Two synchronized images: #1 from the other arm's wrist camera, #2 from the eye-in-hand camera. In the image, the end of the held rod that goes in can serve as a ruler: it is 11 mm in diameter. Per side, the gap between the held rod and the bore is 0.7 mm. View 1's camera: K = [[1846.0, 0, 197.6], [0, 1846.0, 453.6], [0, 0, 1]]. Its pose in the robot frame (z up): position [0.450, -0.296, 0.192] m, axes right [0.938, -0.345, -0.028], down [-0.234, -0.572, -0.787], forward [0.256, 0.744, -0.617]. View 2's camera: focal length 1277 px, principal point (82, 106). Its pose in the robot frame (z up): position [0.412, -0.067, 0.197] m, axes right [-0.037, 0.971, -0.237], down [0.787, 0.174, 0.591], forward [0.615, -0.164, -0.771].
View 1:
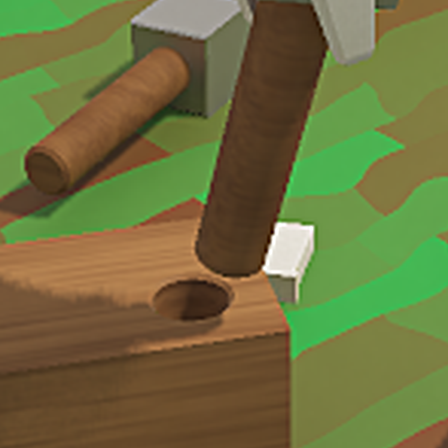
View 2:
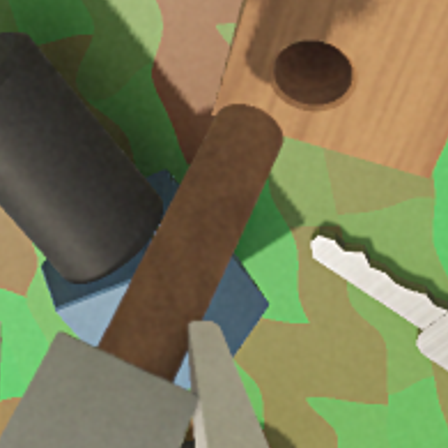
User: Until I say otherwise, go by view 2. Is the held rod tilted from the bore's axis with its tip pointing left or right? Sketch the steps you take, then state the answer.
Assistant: Tip at (251, 126)
50 mm back along its center line: (120, 394)
If it were straight, that would be at (195, 374)
The difference has a component of 72.9 px left
At about 8.02 px/mm, that's 72.9 / 8.02 = 9.1 mm
Its rear end leans asin(9.1 / 50) = 10° that way, so its tip points right
Answer: right
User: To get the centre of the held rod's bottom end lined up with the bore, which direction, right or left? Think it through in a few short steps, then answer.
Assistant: Tip at (251, 126), bore at (312, 75)
Gap along the axis ≈ 10.6 mm
Pushed straight in, it lands at (260, 85)
Its miss has a component of 49.4 px left
Scale that way ≈ 6.43 px/mm
Offset = 49.4 / 6.43 = 7.7 mm
Answer: right
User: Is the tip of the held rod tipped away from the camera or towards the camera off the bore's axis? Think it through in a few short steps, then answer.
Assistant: Tip at (251, 126)
50 mm back along its center line: (120, 394)
If it were straight, that would be at (195, 374)
The difference has a component of 46.6 px away from the camera
At about 5.26 px/mm, that's 46.6 / 5.26 = 8.9 mm
Its rear end leans asin(8.9 / 50) = 10° that way, so its tip points towards the camera
Answer: towards
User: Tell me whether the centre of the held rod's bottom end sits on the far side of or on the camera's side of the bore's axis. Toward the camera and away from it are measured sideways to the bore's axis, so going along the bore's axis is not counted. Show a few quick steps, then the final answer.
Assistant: View 2: tip at (251, 126), bore at (312, 75)
View 1: tip at (228, 258), bore at (190, 296)
Let g be the gap along the axis, d the offset away from view 2's camera, and s the offset to the right in view 2
s ≈ -7.7 mm
In view 2 it looks 9.0 mm out along the axis: 0.58 g + 0.81 d + 0.03 s = 9.0
In view 1 it looks 5.5 mm out along the axis: 0.84 g + 0.17 d + 0.52 s = 5.5
Solving: g = 10.5 mm, d = 3.9 mm
Answer: far side
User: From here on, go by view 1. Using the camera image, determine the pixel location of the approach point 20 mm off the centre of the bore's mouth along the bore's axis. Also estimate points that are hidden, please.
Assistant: (186, 185)
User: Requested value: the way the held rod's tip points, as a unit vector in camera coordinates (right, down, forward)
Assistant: [-0.20, 0.69, 0.69]
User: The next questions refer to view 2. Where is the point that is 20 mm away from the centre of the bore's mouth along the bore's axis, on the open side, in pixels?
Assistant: (298, 156)
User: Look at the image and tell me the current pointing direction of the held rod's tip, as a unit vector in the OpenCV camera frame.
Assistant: [0.42, -0.68, 0.61]
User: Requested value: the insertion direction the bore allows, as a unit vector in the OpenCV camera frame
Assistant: [0.24, -0.59, 0.77]
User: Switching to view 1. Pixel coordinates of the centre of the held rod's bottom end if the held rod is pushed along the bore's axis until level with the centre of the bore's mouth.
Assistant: (229, 317)
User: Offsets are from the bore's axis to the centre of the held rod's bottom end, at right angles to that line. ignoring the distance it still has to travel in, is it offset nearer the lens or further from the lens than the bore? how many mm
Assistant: nearer the lens, 6.1 mm
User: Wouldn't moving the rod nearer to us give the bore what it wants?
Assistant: No
